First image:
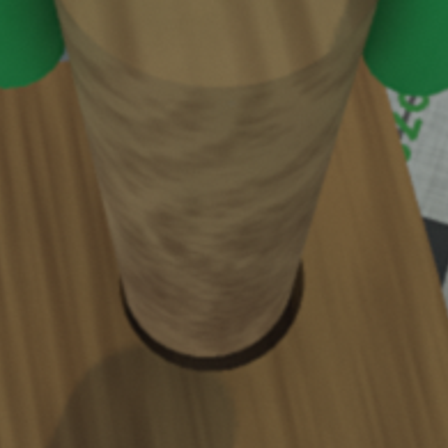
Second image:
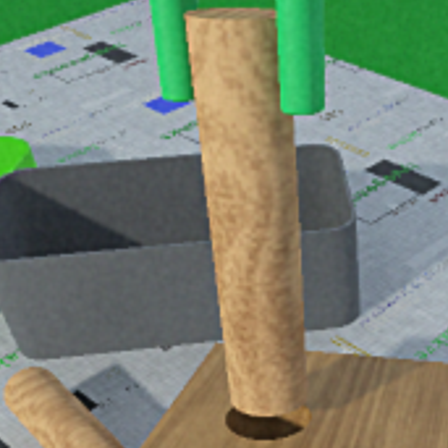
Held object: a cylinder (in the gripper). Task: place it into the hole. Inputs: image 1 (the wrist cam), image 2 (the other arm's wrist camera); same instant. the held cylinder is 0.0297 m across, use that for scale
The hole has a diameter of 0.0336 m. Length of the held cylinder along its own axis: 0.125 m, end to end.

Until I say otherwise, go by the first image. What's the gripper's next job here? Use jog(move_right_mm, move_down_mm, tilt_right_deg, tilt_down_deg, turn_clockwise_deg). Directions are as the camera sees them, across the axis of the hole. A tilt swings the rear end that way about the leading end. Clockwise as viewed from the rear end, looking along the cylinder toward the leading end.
jog(0.7, -0.8, 0, 0, 0)
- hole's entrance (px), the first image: (212, 278)
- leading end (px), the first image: (208, 271)
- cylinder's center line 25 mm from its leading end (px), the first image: (209, 234)
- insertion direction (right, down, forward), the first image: [-0.07, 0.38, 0.92]
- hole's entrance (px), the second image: (268, 417)
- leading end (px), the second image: (269, 396)
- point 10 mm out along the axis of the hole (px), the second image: (266, 394)
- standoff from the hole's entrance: 9.0 mm
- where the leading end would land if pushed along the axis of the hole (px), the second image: (271, 416)
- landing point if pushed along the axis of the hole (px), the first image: (208, 283)
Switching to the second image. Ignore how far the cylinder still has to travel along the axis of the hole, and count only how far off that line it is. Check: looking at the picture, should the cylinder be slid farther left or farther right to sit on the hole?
Farther left
